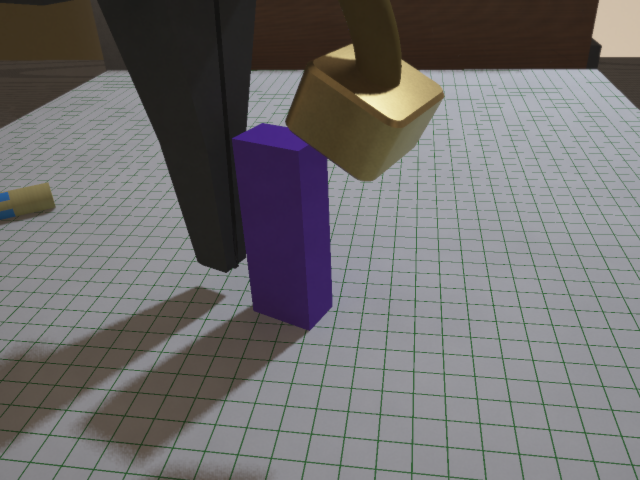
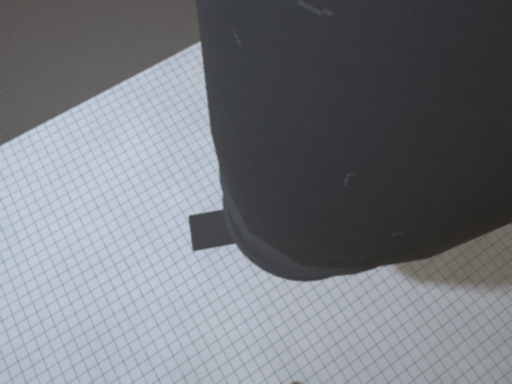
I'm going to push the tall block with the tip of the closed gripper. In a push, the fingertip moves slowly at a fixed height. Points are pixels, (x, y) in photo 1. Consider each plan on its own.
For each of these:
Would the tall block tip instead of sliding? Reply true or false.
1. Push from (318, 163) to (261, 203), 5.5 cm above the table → true
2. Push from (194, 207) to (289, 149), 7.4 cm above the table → true
